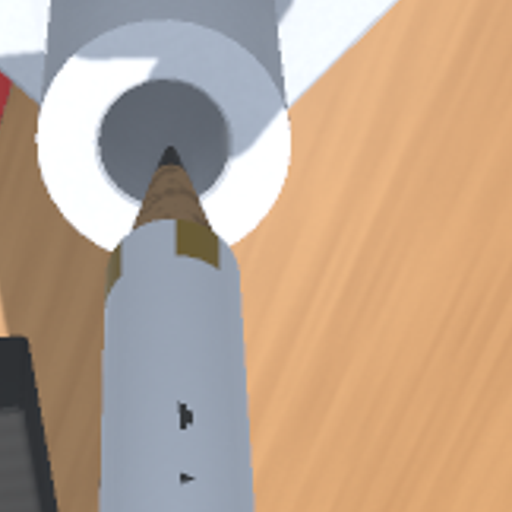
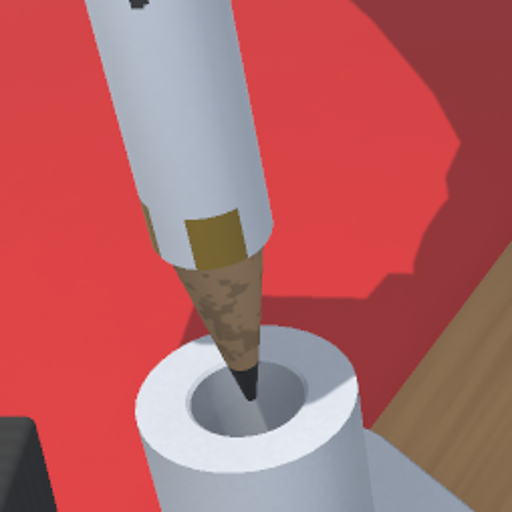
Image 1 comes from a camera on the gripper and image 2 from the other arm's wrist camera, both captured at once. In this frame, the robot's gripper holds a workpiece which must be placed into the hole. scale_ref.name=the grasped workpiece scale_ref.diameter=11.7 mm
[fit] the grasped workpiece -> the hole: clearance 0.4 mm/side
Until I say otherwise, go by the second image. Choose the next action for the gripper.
Tilt the workpiece's tail end 4° farther from the camera, pivoting on its leading end. Shift the workpiece 1 mm farther from the camera. Then push it straight in.
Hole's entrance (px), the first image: (164, 146)
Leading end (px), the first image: (170, 151)
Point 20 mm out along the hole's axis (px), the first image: (165, 241)
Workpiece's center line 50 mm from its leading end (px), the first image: (176, 463)
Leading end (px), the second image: (251, 397)
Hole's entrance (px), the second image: (247, 395)
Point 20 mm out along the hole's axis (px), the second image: (216, 243)
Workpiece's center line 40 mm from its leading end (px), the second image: (176, 76)
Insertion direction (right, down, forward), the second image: [0.02, 0.71, 0.71]
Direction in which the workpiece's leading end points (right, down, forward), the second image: [0.03, 0.66, 0.75]
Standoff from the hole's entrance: 0 mm
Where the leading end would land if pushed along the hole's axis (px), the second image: (251, 398)
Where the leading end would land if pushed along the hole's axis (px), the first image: (170, 151)
